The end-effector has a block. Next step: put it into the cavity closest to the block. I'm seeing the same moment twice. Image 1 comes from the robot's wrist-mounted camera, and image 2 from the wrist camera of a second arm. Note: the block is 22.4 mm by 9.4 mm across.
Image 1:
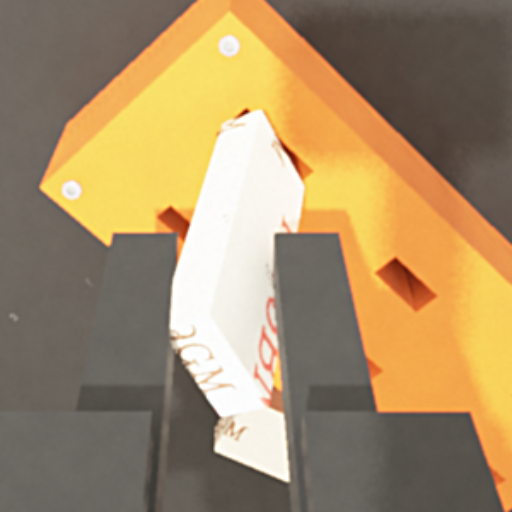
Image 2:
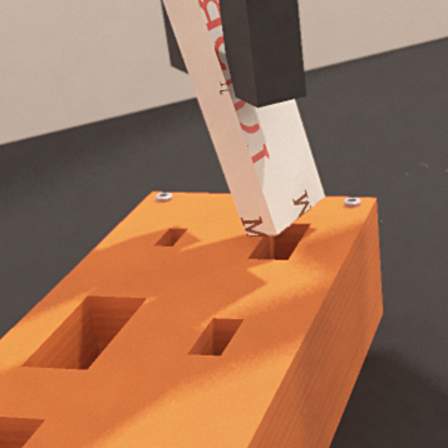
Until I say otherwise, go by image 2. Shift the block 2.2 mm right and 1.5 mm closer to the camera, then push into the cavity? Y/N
No. That move goes the wrong way. Swing the block's back end 12.1° right and 3.6° closer to the camera, pivoting on its tip. Twist it 18.0° counterclockwise, as seen from its back end. Move the block 2.2 mm left and 1.5 mm closer to the camera. Then slide it straight in.
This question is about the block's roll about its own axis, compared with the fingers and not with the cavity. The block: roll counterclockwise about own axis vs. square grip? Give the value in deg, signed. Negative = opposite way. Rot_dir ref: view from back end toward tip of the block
27.6
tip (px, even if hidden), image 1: [264, 153]
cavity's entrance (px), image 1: [265, 153]
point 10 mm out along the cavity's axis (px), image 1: [266, 173]
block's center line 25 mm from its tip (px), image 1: [247, 226]
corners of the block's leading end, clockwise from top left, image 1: [227, 122], [260, 111], [301, 184], [268, 193]
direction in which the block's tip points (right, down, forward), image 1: [0.18, -0.49, 0.85]
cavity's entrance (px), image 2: [280, 240]
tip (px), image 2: [287, 217]
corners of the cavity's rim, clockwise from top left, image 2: [273, 222], [311, 223], [288, 260], [247, 259]
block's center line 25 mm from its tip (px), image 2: [254, 121]
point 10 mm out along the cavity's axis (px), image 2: [276, 202]
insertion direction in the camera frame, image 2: [0.03, 0.87, 0.49]
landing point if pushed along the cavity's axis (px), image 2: [289, 237]
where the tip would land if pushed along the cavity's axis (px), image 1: [264, 143]
